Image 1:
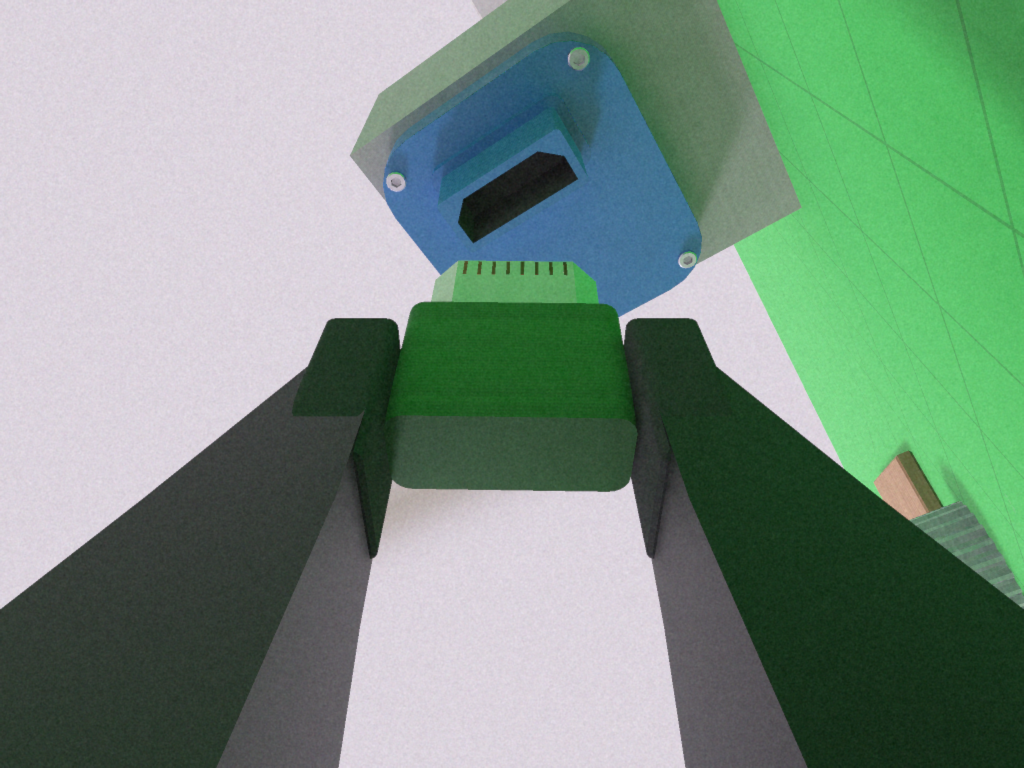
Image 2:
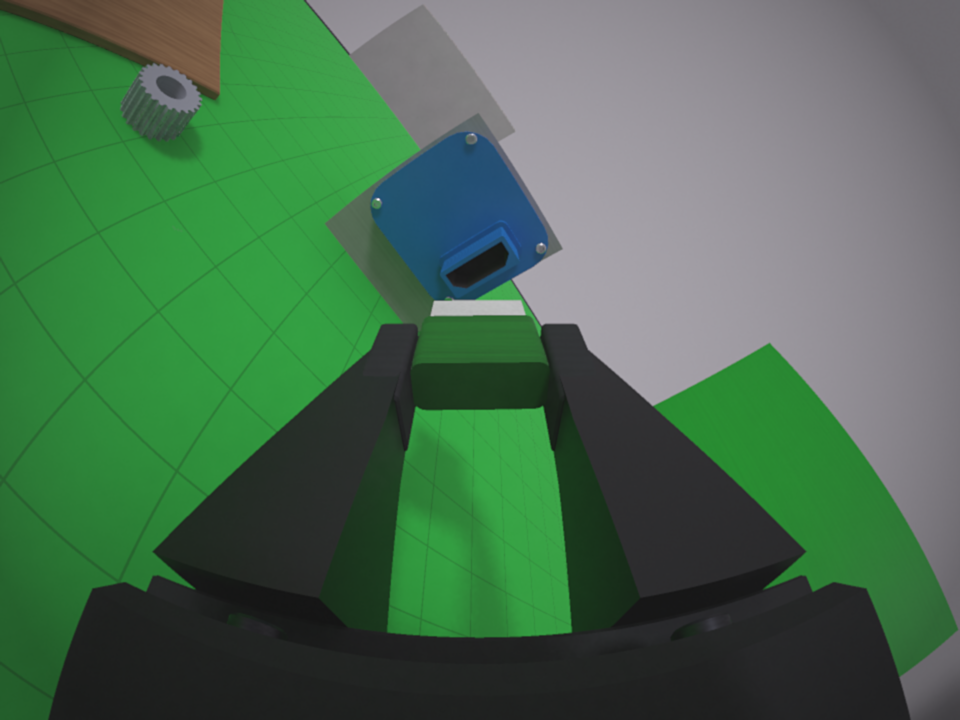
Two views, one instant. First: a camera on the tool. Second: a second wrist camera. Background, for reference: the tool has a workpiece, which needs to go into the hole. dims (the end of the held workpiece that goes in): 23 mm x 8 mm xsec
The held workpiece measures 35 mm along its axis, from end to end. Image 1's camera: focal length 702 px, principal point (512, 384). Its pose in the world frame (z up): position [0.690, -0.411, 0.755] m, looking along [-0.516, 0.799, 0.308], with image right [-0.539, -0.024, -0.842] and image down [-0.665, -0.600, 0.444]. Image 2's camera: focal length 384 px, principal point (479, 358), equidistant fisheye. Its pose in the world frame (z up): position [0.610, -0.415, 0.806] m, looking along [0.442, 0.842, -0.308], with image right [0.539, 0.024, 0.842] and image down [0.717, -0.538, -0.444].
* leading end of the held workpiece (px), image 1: (515, 284)
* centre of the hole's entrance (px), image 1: (512, 194)
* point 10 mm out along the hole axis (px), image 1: (513, 216)
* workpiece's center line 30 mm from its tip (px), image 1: (511, 425)
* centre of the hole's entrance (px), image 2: (479, 267)
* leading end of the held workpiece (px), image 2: (477, 313)
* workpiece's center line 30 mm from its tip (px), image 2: (479, 374)
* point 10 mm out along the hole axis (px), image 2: (478, 277)
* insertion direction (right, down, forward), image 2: [0.02, -0.54, 0.84]
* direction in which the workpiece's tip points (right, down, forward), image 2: [-0.02, -0.50, 0.86]
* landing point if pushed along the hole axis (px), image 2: (480, 269)
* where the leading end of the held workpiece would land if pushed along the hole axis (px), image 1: (509, 190)
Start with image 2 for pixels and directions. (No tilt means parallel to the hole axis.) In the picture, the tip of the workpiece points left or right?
left
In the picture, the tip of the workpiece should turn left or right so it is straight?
right
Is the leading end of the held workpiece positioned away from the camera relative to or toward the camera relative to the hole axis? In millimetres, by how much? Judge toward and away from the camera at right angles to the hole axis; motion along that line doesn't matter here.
away, 0.7 mm
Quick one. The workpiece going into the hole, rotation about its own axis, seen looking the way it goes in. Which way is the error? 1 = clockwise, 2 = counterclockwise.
1
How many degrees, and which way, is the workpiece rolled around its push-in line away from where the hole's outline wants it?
32.7° clockwise.
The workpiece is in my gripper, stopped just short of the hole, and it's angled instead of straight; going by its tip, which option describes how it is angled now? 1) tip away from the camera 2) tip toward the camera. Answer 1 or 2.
1
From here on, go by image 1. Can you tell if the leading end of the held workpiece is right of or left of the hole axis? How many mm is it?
left, 0.4 mm
